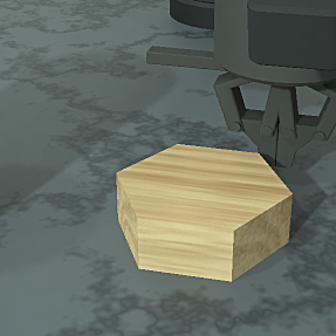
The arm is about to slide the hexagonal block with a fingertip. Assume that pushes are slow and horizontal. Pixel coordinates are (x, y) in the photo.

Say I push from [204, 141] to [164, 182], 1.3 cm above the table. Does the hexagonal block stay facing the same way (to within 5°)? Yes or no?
No
